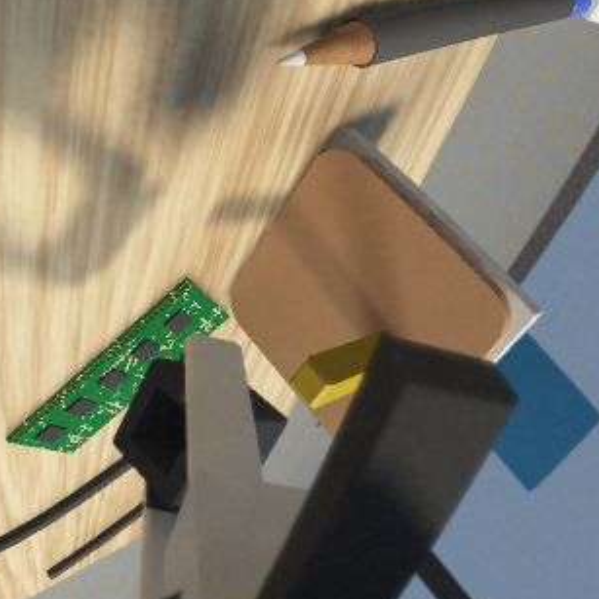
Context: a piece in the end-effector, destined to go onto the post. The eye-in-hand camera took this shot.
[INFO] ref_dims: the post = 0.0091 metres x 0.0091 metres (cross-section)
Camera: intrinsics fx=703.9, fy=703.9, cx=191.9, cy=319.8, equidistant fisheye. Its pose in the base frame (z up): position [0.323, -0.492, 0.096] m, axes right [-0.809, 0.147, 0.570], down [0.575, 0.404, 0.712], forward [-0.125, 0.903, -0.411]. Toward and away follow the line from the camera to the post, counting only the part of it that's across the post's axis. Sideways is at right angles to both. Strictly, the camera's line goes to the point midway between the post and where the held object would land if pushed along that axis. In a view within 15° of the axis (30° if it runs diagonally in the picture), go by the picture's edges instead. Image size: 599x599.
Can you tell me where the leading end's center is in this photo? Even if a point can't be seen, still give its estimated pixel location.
(233, 432)

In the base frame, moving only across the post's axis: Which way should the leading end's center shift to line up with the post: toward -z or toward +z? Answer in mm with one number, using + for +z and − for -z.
-2.2

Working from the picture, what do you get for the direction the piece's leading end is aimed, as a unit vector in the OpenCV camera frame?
[0.68, 0.13, 0.72]

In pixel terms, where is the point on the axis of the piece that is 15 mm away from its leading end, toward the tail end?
(185, 431)

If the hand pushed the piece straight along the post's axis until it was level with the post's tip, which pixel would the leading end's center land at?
(303, 403)

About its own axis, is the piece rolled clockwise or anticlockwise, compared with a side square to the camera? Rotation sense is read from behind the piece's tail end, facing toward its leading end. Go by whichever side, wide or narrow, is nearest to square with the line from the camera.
Clockwise

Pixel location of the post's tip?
(308, 383)

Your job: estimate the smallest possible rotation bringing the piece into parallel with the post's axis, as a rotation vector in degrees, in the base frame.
[-7, -8, 13]

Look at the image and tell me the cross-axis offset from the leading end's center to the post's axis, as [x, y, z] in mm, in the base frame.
[-3.3, -3.6, -2.2]

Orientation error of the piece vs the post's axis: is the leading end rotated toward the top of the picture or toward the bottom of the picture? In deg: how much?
14.5° down

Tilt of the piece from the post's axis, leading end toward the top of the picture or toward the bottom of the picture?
Down

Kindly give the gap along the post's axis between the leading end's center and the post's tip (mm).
25.2

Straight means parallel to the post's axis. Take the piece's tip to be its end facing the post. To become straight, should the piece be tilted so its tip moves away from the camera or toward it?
It should be tilted so its tip moves toward the camera.

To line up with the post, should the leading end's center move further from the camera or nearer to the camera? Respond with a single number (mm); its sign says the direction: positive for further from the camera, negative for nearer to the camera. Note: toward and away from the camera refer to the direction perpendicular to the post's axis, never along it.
-3.7

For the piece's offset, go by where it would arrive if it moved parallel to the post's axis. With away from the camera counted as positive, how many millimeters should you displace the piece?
-3.7 mm

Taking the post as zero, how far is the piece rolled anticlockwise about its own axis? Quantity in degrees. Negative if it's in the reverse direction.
16.6

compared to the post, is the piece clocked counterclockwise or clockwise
counterclockwise

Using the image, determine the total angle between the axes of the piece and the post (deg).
16.6
